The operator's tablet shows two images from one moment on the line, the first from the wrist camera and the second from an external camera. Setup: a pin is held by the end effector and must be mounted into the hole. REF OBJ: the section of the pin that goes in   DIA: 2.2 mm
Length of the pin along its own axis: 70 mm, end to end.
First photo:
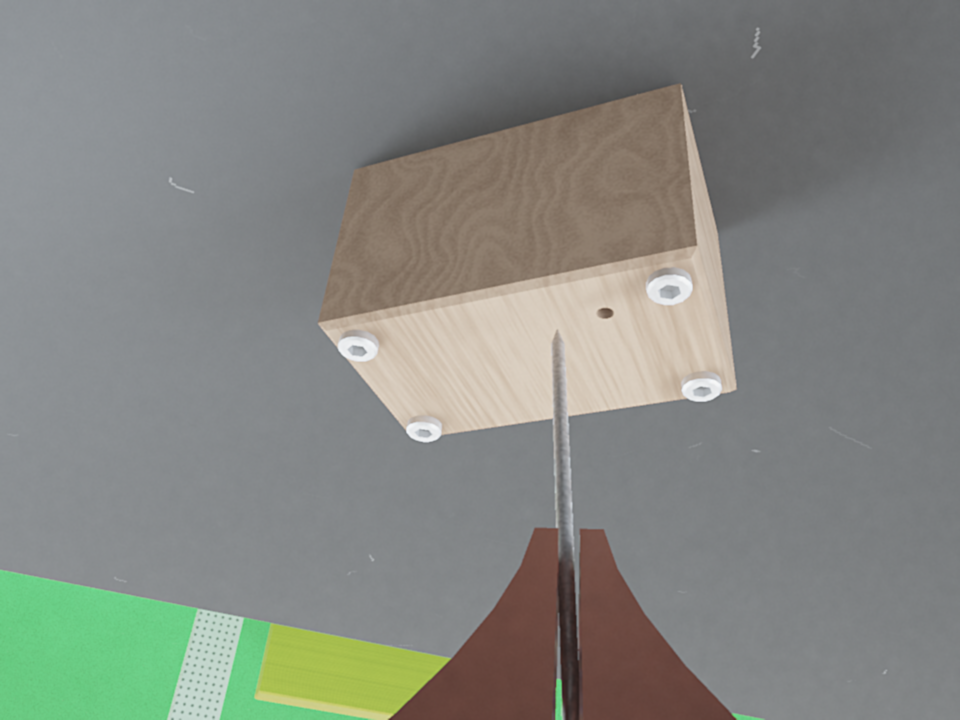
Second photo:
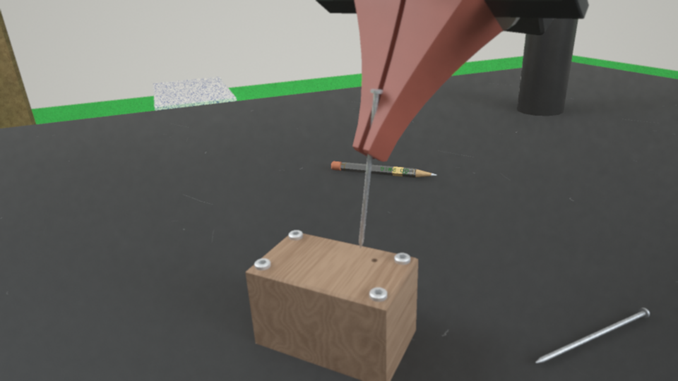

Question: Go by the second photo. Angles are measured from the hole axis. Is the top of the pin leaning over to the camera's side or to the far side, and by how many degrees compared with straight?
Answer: To the far side, 3.2 degrees.

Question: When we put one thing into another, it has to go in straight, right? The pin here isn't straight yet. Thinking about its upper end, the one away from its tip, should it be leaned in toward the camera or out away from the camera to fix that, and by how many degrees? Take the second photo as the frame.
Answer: In toward the camera, 3.2 degrees.

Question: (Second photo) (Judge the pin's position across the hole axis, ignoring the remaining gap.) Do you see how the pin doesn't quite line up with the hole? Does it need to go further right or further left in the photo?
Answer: It needs to go further right.

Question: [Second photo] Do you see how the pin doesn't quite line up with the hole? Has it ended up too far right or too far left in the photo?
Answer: It's ended up too far left.

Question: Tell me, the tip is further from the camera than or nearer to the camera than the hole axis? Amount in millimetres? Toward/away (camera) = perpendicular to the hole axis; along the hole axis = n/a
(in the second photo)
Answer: Further, 4.9 mm

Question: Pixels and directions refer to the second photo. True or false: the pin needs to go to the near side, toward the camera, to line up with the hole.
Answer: True

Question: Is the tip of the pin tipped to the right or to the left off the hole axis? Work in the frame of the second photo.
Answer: Left

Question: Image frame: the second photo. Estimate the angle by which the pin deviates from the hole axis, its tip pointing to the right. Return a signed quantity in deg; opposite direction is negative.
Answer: -6.4
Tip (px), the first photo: (557, 329)
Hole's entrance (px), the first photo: (605, 313)
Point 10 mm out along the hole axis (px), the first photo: (605, 362)
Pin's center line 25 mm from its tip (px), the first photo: (561, 452)
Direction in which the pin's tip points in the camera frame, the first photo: [0.03, -0.73, 0.69]
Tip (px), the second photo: (360, 248)
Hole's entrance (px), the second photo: (374, 260)
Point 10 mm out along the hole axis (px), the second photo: (374, 240)
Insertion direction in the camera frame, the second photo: [0.04, 0.91, 0.40]
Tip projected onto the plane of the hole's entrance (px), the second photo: (360, 254)
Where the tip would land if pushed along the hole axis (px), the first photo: (557, 314)
